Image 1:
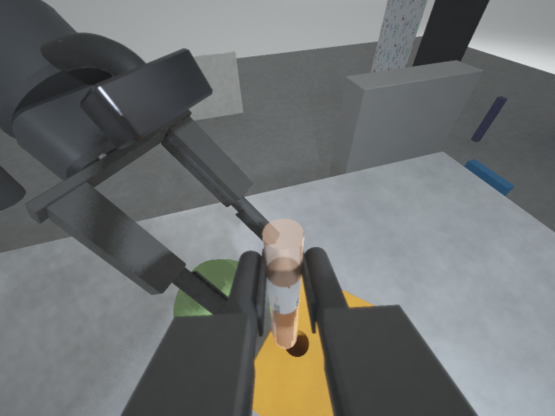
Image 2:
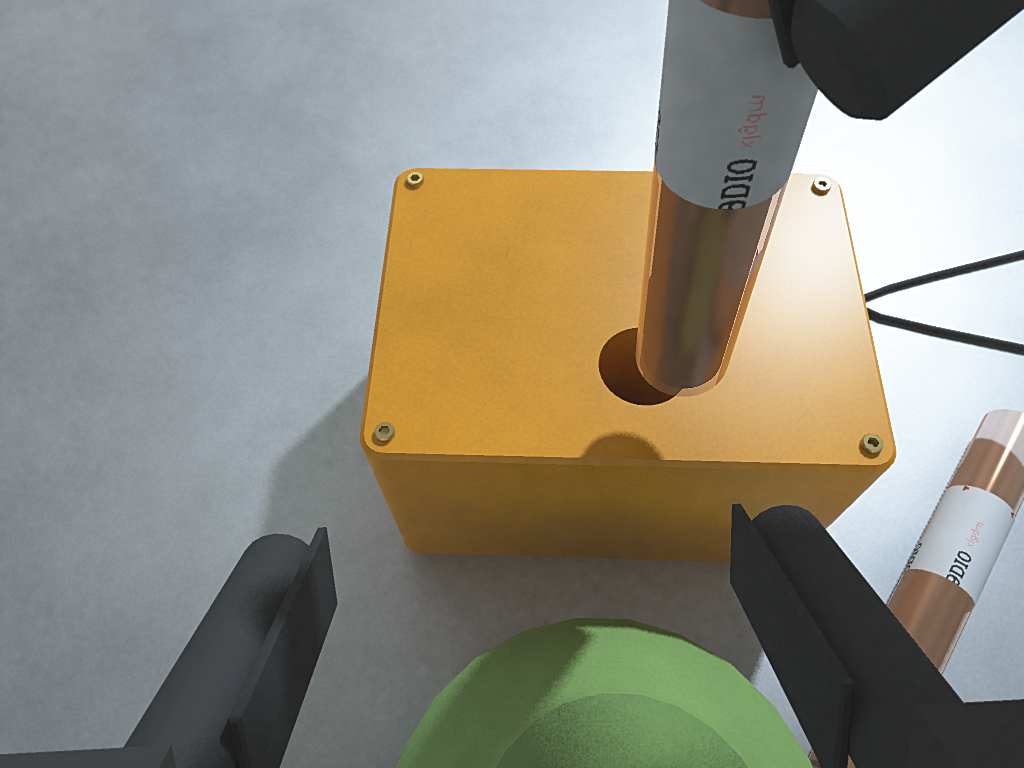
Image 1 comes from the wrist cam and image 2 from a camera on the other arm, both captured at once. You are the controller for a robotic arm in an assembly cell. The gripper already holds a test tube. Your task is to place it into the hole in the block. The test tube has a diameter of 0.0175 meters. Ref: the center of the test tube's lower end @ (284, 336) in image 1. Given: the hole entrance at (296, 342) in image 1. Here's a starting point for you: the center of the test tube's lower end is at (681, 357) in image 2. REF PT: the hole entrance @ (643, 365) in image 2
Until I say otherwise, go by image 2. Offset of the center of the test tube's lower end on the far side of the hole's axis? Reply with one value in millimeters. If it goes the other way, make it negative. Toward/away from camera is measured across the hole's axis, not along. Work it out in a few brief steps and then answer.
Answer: Image 2: tip at (681, 357), hole at (643, 365)
Image 1: tip at (284, 336), hole at (296, 342)
Let g be the gap along the axis, d the offset away from image 2's camera, and s the offset to the right in image 2
s ≈ 6.8 mm
In image 2 it looks 3.2 mm out along the axis: 0.51 g + 0.86 d - 0.03 s = 3.2
In image 1 it looks 2.4 mm out along the axis: 0.24 g - 0.56 d - 0.79 s = 2.4
Solving: g = 17.5 mm, d = -6.4 mm
So: -6.4

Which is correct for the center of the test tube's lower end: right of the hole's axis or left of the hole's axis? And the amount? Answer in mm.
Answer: right, 6.8 mm
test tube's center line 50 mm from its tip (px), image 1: (284, 303)
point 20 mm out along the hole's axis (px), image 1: (297, 335)
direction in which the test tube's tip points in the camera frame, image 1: [0.03, 0.74, 0.67]
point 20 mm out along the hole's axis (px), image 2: (656, 314)
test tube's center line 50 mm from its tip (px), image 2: (716, 185)
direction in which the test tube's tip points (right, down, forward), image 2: [0.09, 0.44, 0.90]
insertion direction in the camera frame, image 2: [0.02, 0.48, 0.88]
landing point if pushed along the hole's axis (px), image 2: (667, 399)
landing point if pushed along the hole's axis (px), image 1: (284, 343)

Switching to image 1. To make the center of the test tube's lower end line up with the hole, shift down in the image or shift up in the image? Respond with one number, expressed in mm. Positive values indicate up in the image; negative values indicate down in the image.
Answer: 0.1

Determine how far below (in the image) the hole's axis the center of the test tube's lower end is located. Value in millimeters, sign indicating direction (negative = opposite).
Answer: 0.1
